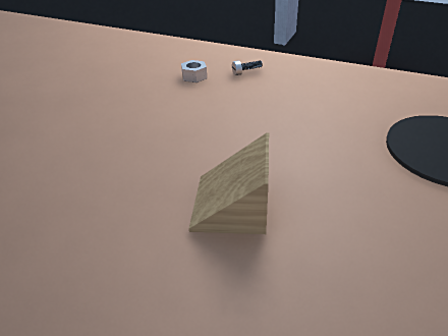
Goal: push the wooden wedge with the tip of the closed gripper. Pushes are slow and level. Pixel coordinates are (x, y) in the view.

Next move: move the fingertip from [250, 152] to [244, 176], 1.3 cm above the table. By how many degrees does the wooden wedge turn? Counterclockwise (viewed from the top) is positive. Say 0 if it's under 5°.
0
